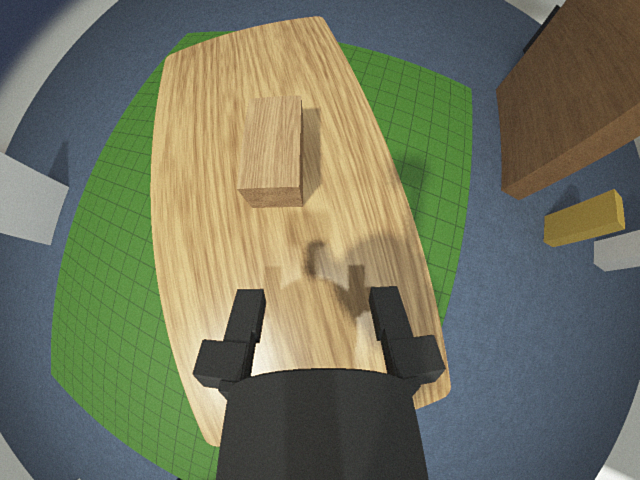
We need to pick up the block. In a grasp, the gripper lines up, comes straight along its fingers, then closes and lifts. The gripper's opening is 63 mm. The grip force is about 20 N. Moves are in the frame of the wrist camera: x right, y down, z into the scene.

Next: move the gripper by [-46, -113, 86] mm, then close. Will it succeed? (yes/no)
yes

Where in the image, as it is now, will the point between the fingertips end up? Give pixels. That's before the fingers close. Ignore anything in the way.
[271, 158]

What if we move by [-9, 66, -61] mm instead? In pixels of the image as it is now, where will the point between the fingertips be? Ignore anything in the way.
[298, 453]

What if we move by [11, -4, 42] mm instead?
[331, 277]

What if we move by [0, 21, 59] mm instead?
[318, 303]

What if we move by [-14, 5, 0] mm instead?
[294, 303]

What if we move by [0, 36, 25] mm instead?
[317, 335]

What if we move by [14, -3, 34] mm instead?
[337, 280]

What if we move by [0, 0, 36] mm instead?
[317, 284]
